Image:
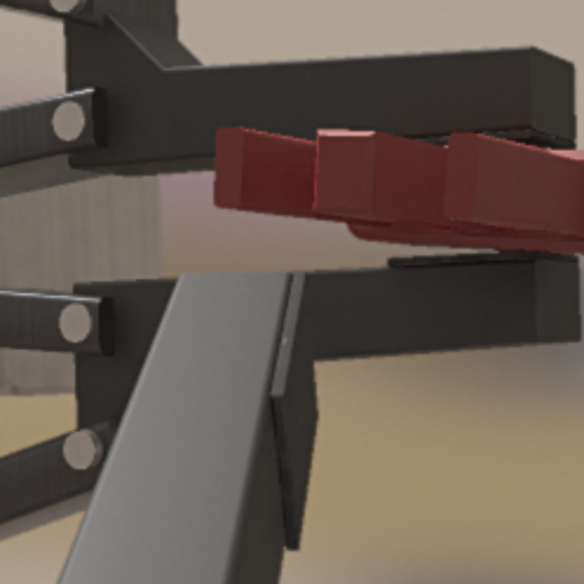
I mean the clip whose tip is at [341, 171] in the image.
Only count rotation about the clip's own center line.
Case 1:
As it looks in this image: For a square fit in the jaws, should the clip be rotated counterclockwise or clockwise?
counterclockwise
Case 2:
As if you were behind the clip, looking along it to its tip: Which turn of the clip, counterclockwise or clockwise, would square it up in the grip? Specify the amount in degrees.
6 degrees clockwise
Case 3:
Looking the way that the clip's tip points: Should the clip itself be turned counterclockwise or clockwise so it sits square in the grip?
clockwise
